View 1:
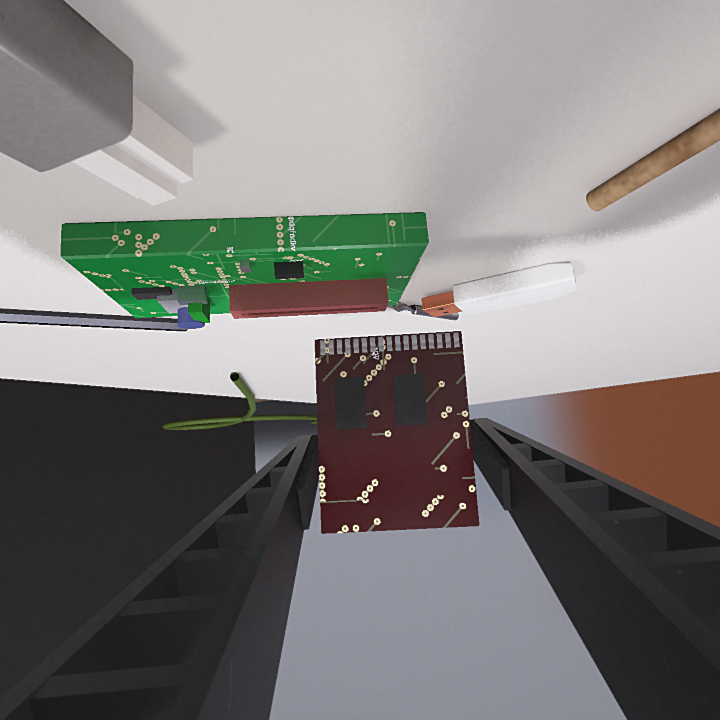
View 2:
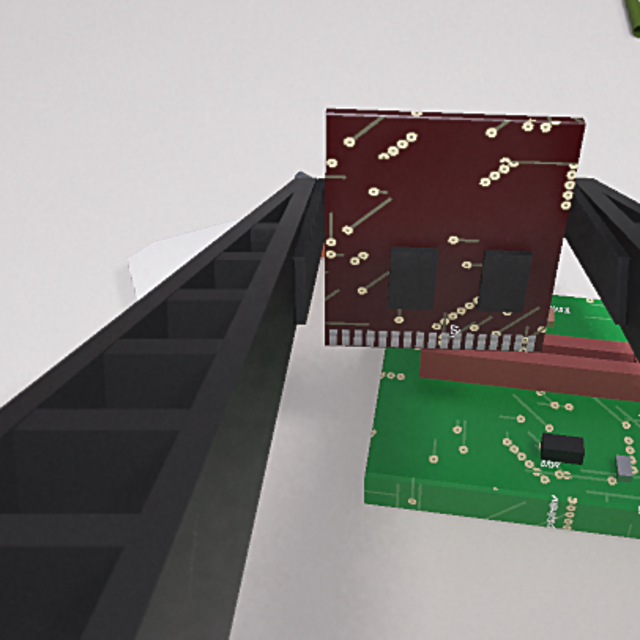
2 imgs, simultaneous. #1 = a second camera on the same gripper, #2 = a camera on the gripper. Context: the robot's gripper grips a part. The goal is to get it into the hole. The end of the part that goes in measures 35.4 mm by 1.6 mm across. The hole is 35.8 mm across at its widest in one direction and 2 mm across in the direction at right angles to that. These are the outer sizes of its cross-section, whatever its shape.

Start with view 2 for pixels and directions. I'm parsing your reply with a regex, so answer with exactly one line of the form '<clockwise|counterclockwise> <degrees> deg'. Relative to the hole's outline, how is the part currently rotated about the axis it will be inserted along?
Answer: counterclockwise 7 deg
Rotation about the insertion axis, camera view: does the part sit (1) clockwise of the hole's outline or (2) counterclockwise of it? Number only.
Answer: 2
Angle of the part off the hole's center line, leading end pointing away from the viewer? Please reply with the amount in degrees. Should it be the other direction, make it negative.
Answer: 0
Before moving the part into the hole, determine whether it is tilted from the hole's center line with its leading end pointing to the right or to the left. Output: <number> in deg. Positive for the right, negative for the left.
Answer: -1
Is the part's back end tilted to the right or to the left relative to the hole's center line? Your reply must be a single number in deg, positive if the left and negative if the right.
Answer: -1
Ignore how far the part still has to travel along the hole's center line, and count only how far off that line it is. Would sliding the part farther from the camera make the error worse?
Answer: No
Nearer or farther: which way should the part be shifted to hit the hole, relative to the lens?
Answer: Farther
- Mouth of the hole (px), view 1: (310, 311)
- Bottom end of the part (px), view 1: (387, 335)
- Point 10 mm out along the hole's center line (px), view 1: (312, 348)
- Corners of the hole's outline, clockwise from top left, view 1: (241, 313), (377, 306), (376, 309), (242, 315)
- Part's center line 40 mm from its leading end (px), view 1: (398, 506)
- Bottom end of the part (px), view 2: (432, 346)
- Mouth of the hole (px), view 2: (535, 347)
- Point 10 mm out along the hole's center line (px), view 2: (541, 307)
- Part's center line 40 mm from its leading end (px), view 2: (452, 145)
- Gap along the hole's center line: 10.6 mm
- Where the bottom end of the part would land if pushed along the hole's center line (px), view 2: (430, 389)
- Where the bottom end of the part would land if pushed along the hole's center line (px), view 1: (383, 293)
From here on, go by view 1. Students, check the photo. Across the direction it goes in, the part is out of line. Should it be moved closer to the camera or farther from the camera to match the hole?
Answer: Farther
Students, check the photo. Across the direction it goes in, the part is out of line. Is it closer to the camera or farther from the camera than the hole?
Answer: Closer
